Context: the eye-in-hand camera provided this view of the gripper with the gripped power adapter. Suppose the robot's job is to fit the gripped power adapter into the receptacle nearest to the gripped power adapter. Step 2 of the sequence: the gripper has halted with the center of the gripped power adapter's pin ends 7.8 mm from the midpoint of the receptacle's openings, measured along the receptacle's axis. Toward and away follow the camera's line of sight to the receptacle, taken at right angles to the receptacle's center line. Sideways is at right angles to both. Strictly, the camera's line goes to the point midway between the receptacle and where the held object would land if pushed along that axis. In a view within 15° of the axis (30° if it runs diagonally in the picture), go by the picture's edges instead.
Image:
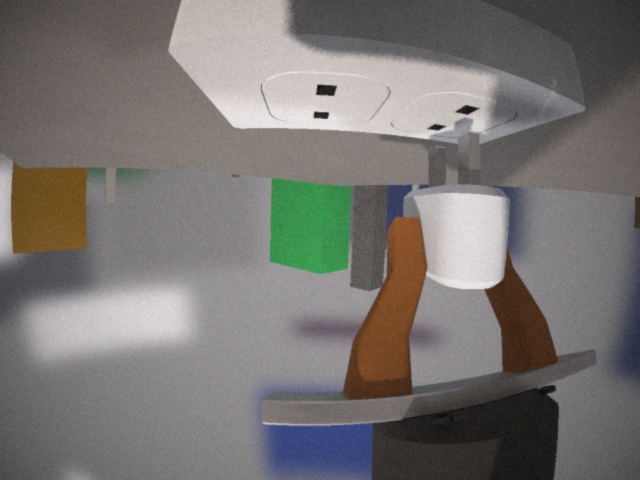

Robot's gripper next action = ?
It's lined up and straight, so guide it straight in.

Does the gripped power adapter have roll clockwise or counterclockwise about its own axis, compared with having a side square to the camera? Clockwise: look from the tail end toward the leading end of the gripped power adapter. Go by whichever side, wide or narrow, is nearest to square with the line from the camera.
clockwise

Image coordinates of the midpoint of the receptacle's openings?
(450, 119)

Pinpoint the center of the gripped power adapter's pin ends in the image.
(451, 141)

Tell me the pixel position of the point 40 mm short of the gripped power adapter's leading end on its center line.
(447, 262)

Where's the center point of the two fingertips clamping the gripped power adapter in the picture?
(447, 226)

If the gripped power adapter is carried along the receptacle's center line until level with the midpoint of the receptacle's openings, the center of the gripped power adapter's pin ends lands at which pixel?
(450, 119)

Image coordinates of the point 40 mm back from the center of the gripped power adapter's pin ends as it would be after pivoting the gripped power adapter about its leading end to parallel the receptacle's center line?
(446, 262)

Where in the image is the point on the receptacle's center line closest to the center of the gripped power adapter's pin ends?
(451, 141)
